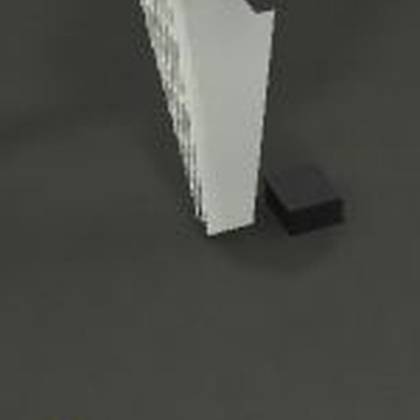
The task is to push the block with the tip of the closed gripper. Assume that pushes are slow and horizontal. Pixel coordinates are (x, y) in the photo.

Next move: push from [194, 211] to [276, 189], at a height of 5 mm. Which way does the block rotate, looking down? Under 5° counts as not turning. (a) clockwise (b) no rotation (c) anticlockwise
a
